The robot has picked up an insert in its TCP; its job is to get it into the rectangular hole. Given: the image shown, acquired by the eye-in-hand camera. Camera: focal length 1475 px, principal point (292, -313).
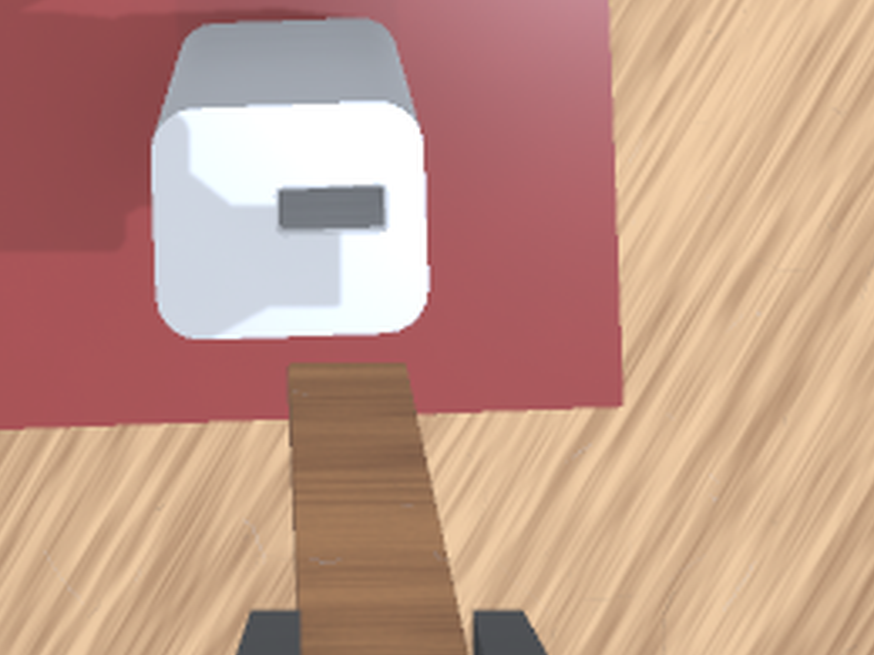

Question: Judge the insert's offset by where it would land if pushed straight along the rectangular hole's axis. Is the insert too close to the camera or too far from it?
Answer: Too far
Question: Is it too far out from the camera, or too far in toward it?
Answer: Too far out from the camera, 11 mm.
